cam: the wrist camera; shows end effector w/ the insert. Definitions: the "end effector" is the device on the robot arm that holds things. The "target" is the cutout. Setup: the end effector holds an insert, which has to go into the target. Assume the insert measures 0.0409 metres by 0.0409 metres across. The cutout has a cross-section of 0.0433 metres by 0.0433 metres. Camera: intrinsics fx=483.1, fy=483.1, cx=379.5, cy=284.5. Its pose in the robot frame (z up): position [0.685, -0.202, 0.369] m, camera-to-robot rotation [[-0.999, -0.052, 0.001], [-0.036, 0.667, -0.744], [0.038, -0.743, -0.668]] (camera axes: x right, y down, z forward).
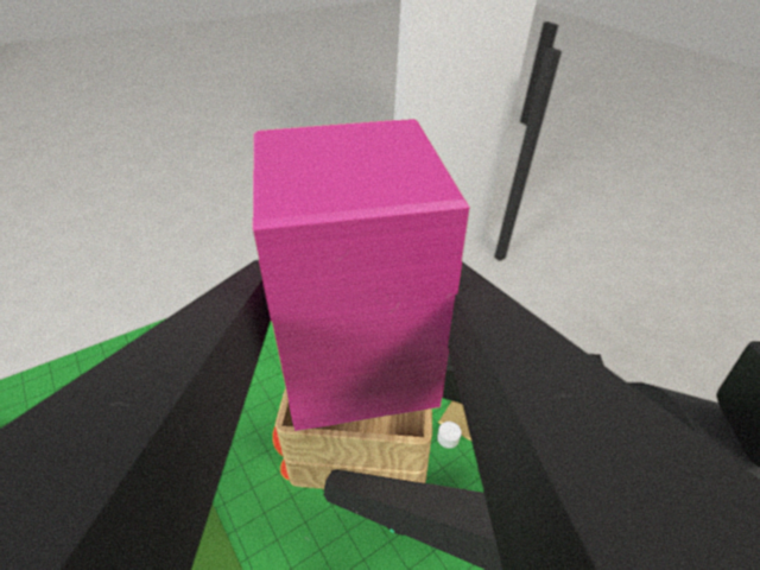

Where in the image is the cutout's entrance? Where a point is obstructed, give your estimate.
(360, 374)
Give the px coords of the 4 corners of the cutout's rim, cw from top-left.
(309, 323), (426, 330), (424, 437), (281, 426)
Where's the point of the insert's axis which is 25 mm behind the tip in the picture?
(355, 306)
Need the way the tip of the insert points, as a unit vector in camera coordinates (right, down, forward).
[0.00, 0.75, 0.66]
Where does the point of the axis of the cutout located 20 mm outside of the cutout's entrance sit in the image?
(359, 333)
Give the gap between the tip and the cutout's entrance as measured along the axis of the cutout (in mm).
12
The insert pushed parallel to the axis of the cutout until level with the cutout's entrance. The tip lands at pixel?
(359, 387)
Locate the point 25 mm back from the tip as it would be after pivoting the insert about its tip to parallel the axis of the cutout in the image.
(355, 306)
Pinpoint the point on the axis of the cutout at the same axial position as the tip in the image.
(359, 351)
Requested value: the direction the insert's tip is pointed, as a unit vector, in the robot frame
[-0.04, 0.00, -1.00]
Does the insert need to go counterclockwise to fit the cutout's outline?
No
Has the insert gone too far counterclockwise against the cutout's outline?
Yes
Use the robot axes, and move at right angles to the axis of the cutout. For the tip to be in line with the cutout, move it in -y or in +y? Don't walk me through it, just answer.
-y
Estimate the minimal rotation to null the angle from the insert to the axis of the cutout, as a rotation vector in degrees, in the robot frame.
[0, 0, 0]
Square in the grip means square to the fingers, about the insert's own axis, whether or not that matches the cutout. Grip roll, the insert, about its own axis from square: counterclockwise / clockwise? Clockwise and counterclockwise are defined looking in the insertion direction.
Counterclockwise
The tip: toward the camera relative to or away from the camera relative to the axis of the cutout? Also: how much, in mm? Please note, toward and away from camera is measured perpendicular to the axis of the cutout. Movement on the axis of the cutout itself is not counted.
5 mm toward
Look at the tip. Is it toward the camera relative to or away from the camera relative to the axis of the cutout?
Toward
